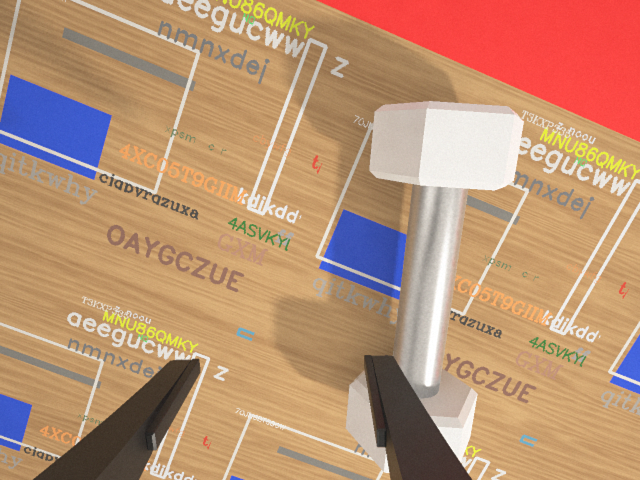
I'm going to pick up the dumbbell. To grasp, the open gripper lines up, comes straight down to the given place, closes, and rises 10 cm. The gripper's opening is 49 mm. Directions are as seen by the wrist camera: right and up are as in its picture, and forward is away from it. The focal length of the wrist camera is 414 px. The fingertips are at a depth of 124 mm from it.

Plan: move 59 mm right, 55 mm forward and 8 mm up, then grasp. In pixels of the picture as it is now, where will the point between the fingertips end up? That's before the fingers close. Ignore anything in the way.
(430, 306)

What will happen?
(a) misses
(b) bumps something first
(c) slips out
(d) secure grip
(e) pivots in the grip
a

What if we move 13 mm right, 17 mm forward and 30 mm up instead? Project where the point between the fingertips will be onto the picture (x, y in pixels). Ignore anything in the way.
(325, 259)
